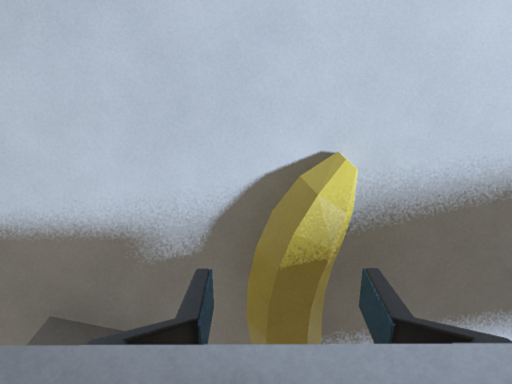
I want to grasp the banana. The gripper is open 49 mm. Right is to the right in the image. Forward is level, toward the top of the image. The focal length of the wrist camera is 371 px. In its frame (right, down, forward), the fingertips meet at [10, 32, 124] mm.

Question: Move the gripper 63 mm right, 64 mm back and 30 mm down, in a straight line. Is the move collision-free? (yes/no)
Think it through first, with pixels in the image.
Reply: Path of the gripper's tip: [286, 287] to [413, 367]
Height above the table: 38 mm to 8 mm
After 33 mm, a finger hits the banana at [274, 306].
Answer: no

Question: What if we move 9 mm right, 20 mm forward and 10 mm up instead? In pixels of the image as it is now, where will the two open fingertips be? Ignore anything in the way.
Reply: [238, 249] and [408, 248]
